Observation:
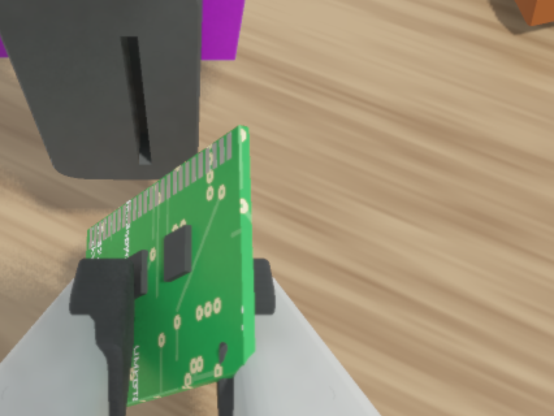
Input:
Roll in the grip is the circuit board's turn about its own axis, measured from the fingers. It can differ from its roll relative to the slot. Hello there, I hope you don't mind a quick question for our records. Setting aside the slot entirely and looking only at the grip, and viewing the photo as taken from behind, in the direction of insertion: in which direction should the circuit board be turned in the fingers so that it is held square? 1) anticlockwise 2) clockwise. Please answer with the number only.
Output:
1
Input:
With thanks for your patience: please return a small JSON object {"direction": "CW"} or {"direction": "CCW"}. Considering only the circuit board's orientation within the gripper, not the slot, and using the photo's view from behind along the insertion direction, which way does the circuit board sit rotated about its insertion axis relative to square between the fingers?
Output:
{"direction": "CW"}
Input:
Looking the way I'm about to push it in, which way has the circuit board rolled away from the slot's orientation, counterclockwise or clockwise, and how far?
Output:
Clockwise, 27°.
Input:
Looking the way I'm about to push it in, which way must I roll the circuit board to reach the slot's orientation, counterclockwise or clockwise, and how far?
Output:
Counterclockwise, 27°.
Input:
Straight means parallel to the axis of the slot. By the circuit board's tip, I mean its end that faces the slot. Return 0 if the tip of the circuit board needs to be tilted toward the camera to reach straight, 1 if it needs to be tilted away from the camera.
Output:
0
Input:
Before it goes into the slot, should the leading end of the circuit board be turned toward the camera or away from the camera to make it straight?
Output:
toward
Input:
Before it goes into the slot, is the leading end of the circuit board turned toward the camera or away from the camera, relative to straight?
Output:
away
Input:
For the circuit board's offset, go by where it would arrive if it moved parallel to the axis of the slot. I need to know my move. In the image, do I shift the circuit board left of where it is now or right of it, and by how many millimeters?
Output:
Left of it, 3 mm
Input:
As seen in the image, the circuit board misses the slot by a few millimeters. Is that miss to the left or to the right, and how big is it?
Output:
To the right, 3 mm
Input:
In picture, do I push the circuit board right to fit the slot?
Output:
No
